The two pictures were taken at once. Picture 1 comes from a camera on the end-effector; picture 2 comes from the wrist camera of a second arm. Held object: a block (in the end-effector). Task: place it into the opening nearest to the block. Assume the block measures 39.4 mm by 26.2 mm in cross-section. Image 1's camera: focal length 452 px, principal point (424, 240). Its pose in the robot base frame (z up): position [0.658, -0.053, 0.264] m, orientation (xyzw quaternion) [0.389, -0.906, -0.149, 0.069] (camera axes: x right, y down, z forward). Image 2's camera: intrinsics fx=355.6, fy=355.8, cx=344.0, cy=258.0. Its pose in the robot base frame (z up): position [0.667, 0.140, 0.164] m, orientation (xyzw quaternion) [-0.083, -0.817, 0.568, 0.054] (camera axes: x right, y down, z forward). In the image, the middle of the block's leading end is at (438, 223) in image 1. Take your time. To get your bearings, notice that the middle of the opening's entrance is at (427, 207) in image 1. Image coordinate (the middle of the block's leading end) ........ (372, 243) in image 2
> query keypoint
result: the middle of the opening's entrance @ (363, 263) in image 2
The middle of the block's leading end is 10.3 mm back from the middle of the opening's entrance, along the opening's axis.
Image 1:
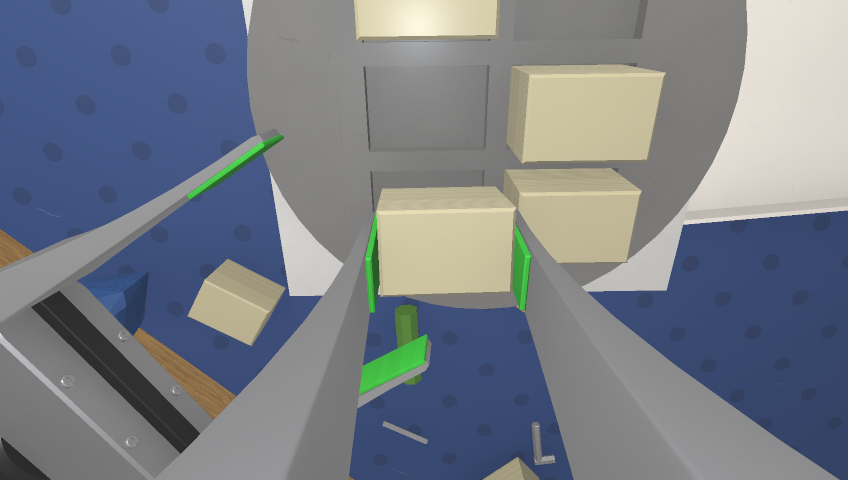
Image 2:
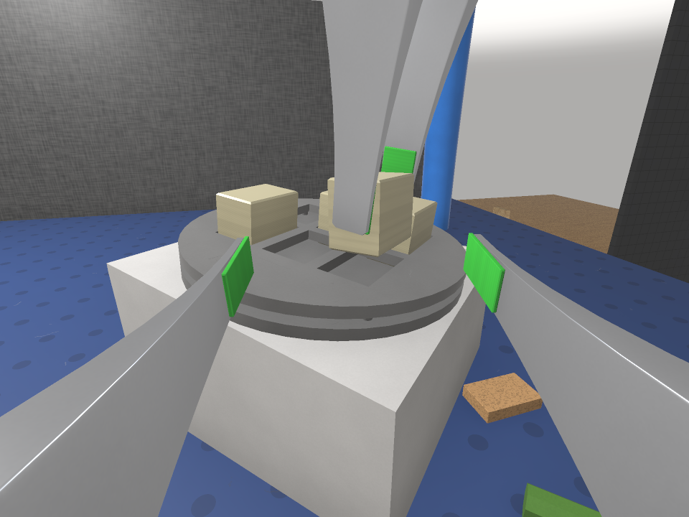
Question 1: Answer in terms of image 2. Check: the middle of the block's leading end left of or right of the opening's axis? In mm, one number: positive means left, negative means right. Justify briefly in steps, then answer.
Leading end at (372, 243), opening at (363, 263)
Gap along the axis ≈ 10.3 mm
Pushed straight in, it lands at (369, 262)
Its miss has a component of 6.7 px right
Scale that way ≈ 1.94 px/mm
Offset = 6.7 / 1.94 = 3.5 mm
So: -3.5
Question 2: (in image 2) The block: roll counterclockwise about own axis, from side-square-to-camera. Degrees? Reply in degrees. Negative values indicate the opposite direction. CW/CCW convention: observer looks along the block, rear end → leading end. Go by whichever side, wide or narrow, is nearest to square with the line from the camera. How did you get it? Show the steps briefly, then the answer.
Across its leading end, its midline runs from (351, 240) to (394, 246)
Square to the camera, that would run from (348, 243) to (396, 243)
So it's rolled about 27° clockwise
So: -27
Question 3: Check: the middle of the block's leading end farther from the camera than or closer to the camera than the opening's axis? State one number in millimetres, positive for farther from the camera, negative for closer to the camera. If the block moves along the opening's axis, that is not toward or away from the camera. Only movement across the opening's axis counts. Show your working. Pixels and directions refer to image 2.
Image 2: leading end at (372, 243), opening at (363, 263)
Image 1: leading end at (438, 223), opening at (427, 207)
Let g be the gap along the axis, d the offset away from image 2's camera, and s the offset to the right in image 2
s ≈ 3.5 mm
In image 2 it looks 10.4 mm out along the axis: 0.91 g + 0.41 d = 10.4
In image 1 it looks 3.7 mm across the axis (right is positive): 0.92 d + 0.39 s = 3.7
Solving: g = 10.3 mm, d = 2.5 mm
So: 2.5
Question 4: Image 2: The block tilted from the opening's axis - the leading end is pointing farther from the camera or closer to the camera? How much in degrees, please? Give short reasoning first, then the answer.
If it were straight, the block would be seen about 69° from end-on
It's seen about 74° from end-on
Its rear end leans 74 - 69 = 5° farther from the camera, so its leading end points closer to the camera
So: 5° closer
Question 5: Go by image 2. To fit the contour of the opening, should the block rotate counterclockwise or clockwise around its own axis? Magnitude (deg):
0°
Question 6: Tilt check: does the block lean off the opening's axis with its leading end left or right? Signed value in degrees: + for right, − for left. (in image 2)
6
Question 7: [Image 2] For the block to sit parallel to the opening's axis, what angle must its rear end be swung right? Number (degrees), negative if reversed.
6
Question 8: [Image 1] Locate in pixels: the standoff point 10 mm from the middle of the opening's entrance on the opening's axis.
(428, 217)
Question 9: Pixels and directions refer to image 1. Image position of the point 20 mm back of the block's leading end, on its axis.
(443, 239)
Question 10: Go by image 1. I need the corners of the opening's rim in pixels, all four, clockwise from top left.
(370, 171), (484, 170), (481, 240), (374, 242)
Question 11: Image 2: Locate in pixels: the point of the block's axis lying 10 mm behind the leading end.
(372, 224)
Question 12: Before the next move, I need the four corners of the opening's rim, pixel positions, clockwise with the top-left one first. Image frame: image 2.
(316, 268), (358, 245), (404, 258), (368, 286)
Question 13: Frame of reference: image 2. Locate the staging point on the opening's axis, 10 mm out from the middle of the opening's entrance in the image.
(365, 245)
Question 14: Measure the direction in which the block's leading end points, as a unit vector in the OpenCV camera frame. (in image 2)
[0.01, 0.95, 0.31]
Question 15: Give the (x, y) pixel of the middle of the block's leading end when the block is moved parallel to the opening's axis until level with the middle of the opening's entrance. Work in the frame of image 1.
(437, 212)
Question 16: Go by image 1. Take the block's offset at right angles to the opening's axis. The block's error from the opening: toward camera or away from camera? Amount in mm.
Away from camera, 2.3 mm.
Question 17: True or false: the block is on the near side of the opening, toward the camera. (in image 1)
False
